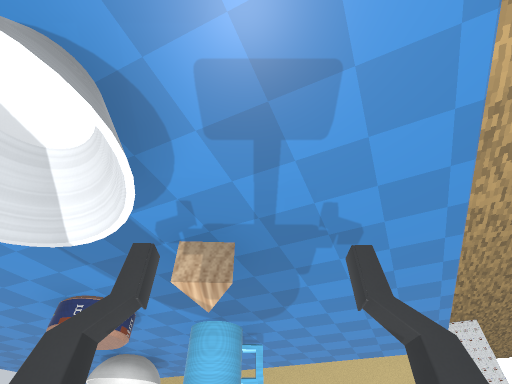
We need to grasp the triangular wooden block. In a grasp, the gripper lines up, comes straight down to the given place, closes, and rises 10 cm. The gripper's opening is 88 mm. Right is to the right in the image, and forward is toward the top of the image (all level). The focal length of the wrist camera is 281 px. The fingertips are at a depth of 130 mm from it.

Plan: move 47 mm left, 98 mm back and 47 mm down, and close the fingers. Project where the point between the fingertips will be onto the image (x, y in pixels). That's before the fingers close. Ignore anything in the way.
(197, 262)

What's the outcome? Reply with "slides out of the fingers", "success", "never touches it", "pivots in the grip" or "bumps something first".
success

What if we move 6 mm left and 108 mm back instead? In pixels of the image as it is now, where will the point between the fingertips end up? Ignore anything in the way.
(246, 327)

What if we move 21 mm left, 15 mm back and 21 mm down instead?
(215, 230)
